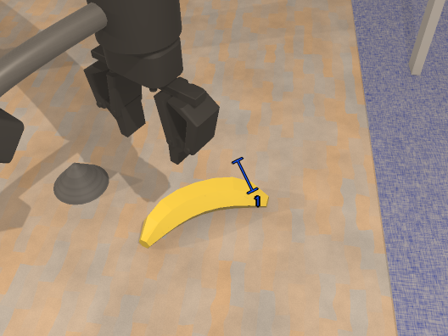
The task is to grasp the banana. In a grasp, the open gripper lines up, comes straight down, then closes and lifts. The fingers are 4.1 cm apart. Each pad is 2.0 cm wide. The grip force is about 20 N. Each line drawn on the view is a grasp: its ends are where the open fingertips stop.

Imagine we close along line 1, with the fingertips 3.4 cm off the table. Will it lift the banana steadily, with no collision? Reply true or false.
false
